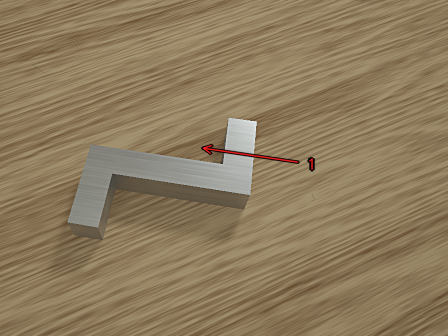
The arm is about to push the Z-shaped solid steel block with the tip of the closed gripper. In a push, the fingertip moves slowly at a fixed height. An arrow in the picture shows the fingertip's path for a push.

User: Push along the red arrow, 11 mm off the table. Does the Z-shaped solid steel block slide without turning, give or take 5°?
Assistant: No.
